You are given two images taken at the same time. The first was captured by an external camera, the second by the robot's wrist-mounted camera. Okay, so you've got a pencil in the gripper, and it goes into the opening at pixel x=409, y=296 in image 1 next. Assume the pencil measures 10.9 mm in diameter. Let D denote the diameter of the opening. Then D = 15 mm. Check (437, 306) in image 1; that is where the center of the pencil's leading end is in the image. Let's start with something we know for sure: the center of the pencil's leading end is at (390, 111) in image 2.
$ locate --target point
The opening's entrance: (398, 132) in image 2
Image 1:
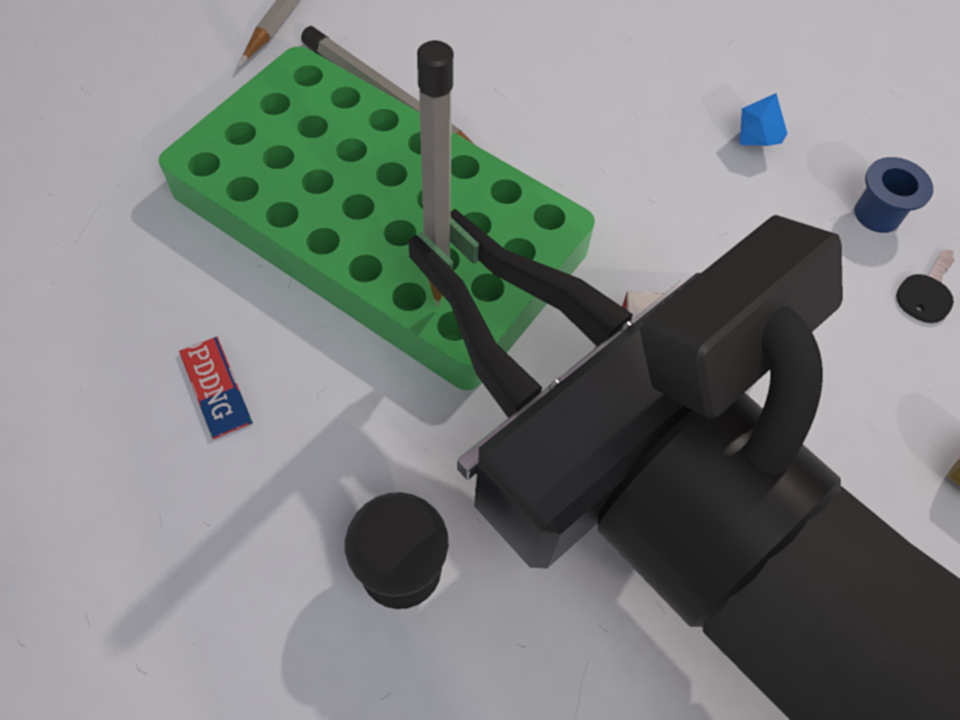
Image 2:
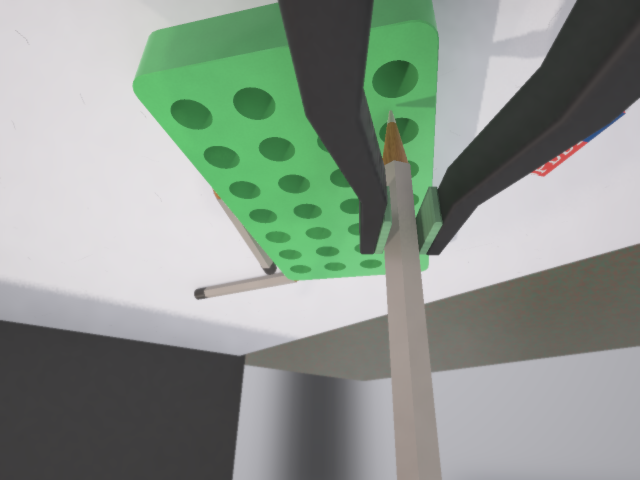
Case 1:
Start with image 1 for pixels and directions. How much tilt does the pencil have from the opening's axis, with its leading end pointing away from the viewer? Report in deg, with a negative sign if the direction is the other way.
0
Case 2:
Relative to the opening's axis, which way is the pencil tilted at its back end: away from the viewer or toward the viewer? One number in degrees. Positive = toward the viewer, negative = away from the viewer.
0
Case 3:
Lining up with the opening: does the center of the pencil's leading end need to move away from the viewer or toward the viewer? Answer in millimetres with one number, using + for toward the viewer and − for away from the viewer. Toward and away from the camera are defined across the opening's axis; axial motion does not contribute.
-7.1
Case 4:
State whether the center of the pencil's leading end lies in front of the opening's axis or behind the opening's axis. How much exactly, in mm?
In front, 7.1 mm
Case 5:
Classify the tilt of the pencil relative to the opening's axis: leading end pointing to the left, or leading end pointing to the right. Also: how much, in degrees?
0°
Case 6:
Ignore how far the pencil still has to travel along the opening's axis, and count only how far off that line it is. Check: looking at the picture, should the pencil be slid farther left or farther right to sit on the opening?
Farther left
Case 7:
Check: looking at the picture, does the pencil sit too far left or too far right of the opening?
Too far right
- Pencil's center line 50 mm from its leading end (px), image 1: (437, 234)
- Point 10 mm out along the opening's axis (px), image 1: (408, 283)
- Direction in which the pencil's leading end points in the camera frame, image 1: [-0.04, 0.49, 0.87]
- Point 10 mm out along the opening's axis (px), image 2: (400, 152)
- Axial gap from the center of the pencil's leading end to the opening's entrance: 2.6 mm
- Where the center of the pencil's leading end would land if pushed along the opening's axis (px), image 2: (390, 105)
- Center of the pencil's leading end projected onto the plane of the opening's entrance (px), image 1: (437, 309)
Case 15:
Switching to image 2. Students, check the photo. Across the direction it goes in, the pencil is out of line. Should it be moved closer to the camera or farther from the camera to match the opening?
Farther
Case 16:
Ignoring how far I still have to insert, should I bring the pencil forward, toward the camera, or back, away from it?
I should bring it back.
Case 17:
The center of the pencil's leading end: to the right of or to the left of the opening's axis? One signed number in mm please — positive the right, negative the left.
-2.2
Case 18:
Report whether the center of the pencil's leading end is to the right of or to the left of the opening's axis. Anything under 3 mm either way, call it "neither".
neither
